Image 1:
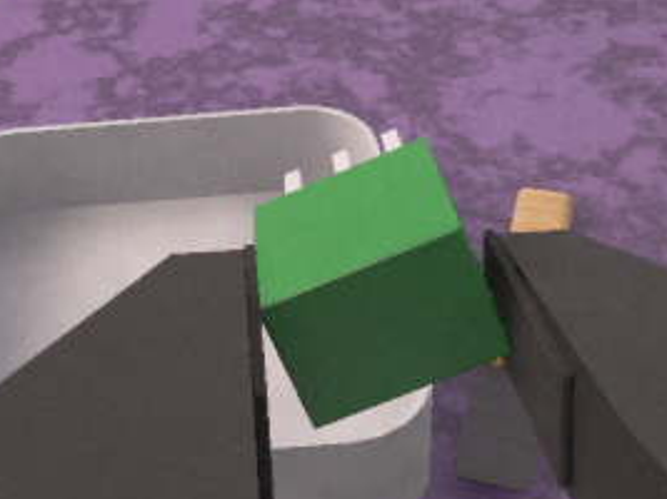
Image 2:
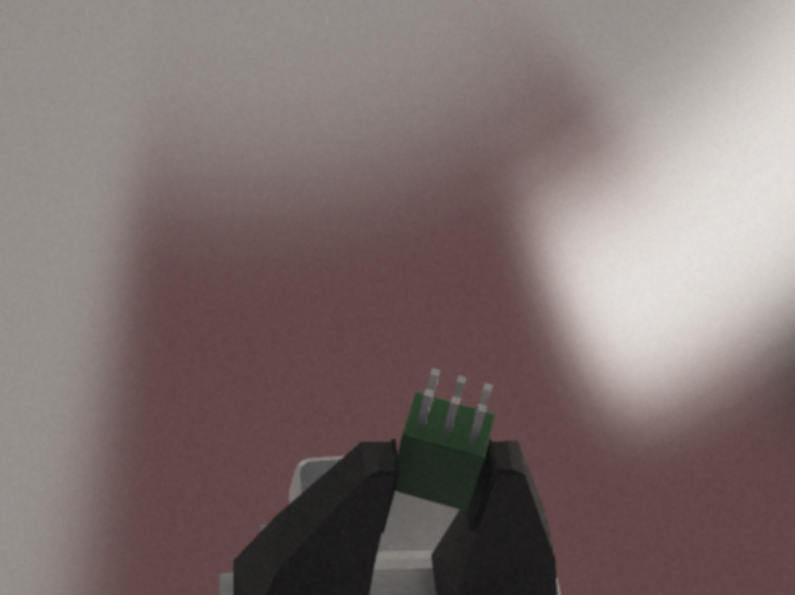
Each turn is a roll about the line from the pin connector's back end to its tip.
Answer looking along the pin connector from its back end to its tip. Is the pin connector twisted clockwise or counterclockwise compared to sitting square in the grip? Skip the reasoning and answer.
counterclockwise

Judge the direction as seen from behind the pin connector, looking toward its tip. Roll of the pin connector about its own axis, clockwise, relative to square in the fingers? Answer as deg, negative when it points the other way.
-21

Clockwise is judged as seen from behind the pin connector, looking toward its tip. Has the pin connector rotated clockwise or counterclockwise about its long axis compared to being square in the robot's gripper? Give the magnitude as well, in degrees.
counterclockwise, 21°
